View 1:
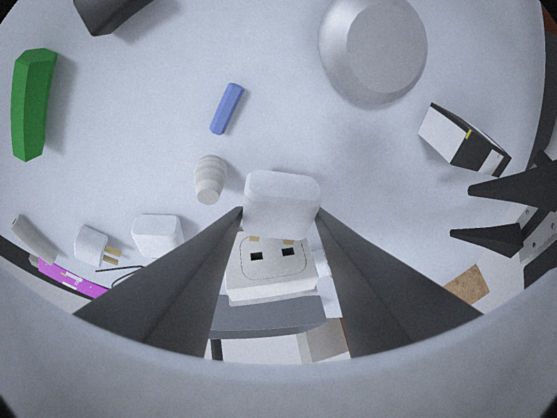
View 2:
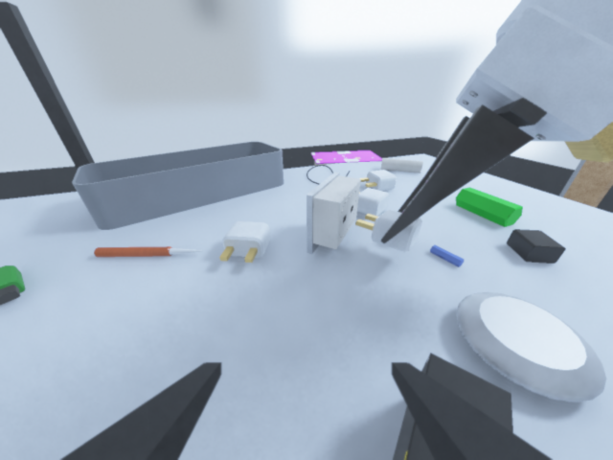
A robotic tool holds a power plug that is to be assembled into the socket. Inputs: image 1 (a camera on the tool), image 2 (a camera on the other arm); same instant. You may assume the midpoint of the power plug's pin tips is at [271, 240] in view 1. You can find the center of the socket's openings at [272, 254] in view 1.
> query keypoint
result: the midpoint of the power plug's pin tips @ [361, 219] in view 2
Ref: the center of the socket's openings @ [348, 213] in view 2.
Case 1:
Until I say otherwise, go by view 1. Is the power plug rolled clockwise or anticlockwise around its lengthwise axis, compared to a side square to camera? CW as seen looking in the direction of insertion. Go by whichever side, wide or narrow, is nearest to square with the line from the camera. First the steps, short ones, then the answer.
Across its tip, its midline runs from [249, 238] to [292, 242]
Square to the camera, that would run from [249, 235] to [292, 245]
So it's rolled about 10° anticlockwise
Answer: anticlockwise

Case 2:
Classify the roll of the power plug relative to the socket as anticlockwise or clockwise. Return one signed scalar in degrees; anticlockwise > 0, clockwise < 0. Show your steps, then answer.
Across its tip, its midline runs from [249, 238] to [292, 242]
Matched to the socket, that would run from [249, 241] to [291, 239]
So it's rolled about 10° clockwise
Answer: -10

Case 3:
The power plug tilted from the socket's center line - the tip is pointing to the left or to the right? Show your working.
Tip at [271, 240]
30 mm back along its center line: [278, 209]
If it were straight, that would be at [270, 210]
The difference has a component of 8.8 px to the right
At about 1.86 px/mm, that's 8.8 / 1.86 = 4.7 mm
Its rear end leans asin(4.7 / 30) = 9° that way, so its tip points to the left
Answer: left

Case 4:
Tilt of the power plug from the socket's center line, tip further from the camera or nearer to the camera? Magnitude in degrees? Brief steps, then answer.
Tip at [271, 240]
30 mm back along its center line: [278, 209]
If it were straight, that would be at [270, 210]
The difference has a component of 1.2 px further from the camera
At about 1.39 px/mm, that's 1.2 / 1.39 = 0.9 mm
Its rear end leans asin(0.9 / 30) = 2° that way, so its tip points nearer to the camera
Answer: 2° nearer
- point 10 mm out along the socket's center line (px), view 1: [272, 246]
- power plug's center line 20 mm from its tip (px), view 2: [382, 225]
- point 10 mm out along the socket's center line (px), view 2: [358, 215]
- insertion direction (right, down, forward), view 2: [-0.89, -0.23, 0.39]
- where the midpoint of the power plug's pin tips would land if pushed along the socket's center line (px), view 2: [348, 216]
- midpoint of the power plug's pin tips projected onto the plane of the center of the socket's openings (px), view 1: [271, 250]

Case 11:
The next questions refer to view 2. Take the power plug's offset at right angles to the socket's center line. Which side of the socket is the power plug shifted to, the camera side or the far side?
The far side, 1.5 mm.

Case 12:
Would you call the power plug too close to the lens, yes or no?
No
